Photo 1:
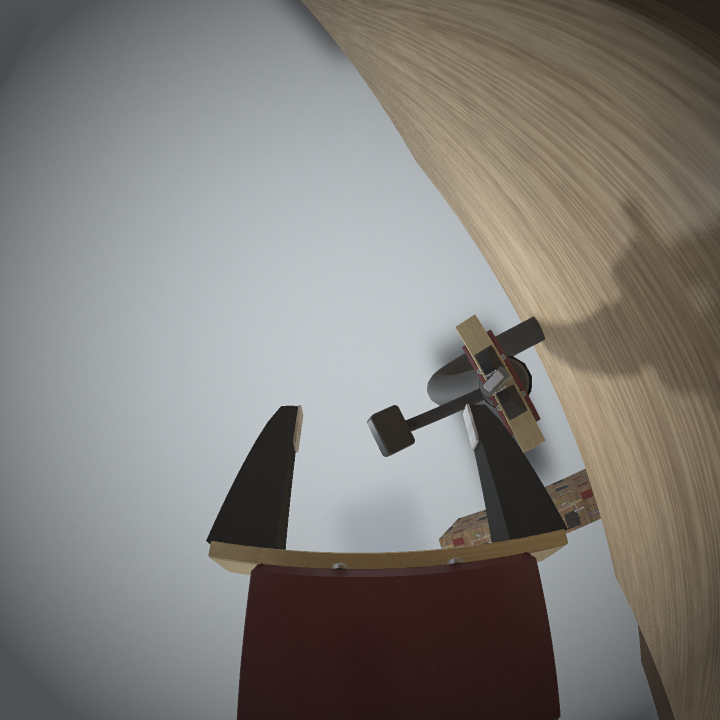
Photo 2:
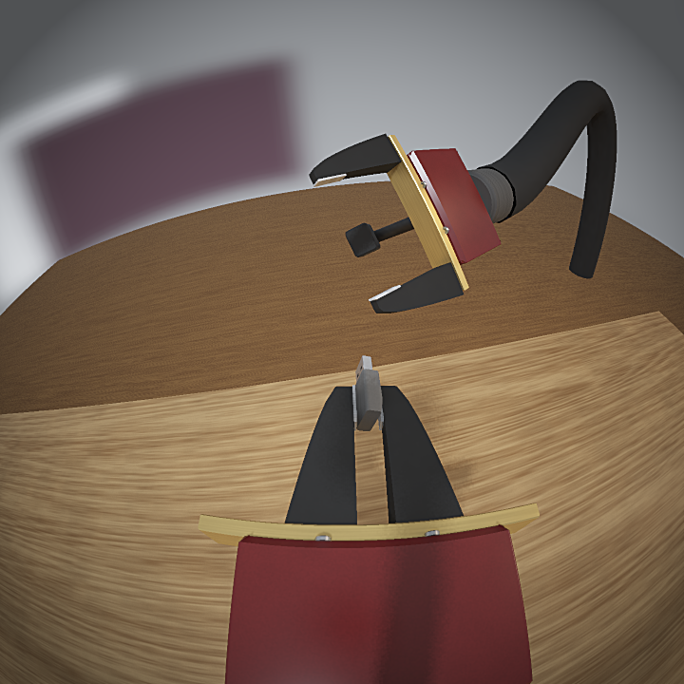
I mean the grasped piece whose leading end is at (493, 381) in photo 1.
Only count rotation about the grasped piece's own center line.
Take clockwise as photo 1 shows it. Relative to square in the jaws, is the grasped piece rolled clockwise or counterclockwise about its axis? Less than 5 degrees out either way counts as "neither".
Counterclockwise

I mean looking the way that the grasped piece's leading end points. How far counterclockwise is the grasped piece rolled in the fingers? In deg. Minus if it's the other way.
-15
